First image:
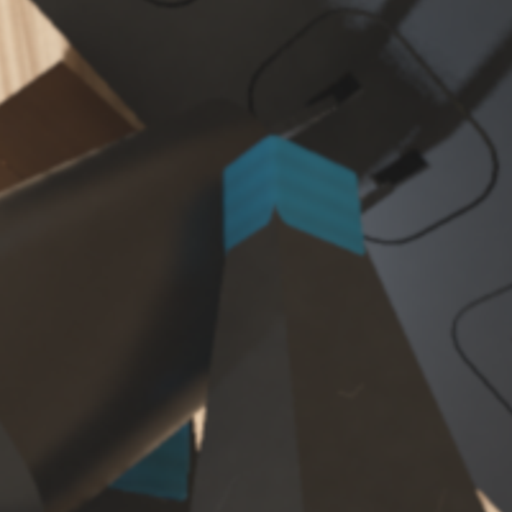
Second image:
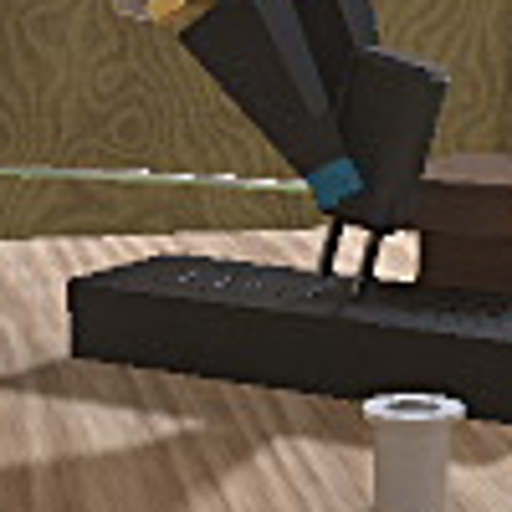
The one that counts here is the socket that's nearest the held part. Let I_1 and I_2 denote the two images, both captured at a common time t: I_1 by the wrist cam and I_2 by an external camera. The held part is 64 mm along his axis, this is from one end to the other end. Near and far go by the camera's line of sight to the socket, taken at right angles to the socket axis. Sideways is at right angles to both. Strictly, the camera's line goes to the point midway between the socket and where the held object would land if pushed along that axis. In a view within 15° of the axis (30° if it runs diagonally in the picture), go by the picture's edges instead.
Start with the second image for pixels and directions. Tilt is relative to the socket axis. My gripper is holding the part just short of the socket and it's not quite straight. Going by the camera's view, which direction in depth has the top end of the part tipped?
Toward the camera
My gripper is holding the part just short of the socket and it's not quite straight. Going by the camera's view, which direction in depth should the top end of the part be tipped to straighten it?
Away from the camera
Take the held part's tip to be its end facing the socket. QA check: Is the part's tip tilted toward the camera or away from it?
The tip is tilted 3° away from the camera.
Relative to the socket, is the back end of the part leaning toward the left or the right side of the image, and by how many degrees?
Toward the right side, 15 degrees
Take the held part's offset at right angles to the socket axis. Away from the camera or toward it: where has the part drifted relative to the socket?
Away from it
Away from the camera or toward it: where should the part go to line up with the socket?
Toward it
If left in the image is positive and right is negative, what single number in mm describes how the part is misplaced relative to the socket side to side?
-1.2 mm
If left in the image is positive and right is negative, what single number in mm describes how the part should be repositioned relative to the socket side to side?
+1.2 mm
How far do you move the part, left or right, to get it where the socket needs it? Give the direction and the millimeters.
1.2 mm left
